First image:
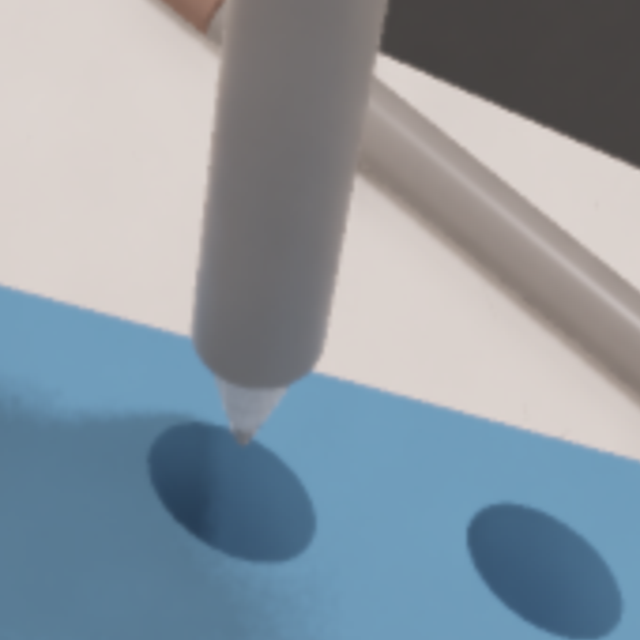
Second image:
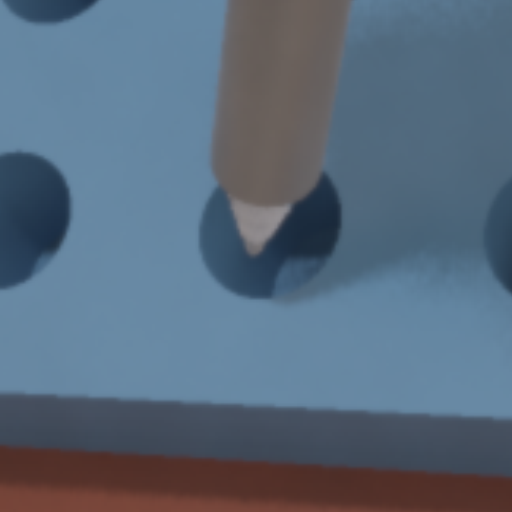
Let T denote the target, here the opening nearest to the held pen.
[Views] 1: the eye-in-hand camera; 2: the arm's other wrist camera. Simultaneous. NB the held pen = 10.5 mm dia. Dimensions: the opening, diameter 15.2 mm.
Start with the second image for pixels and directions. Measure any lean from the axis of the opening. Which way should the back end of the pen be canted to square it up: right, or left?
It should be canted left.
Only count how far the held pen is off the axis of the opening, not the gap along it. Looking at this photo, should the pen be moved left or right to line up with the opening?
It should be moved right.
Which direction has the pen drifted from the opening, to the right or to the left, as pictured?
It has drifted to the left.
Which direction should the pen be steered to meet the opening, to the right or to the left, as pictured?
It should be steered to the right.
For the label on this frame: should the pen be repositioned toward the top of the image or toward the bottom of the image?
Top
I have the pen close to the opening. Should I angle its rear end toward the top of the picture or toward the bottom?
Bottom
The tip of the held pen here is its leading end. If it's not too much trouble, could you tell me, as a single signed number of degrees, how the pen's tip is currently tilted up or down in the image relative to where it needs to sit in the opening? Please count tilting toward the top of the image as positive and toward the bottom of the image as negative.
-11°
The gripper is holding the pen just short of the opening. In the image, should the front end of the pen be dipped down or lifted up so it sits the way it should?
up
